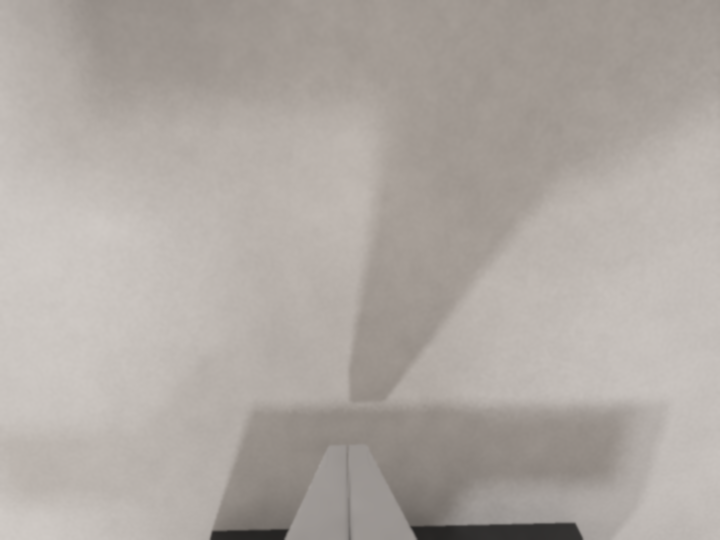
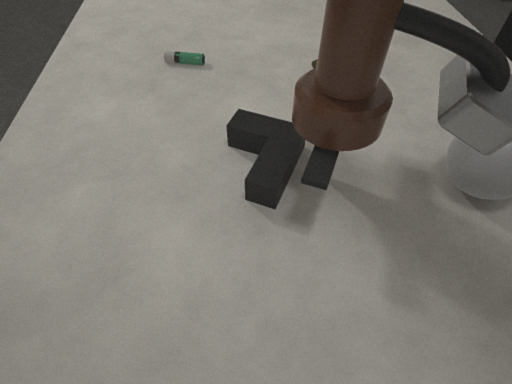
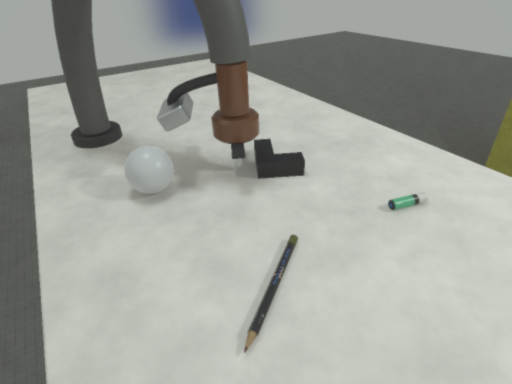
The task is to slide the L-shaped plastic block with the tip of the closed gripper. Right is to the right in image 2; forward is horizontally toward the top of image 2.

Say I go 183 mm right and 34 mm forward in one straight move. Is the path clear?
No
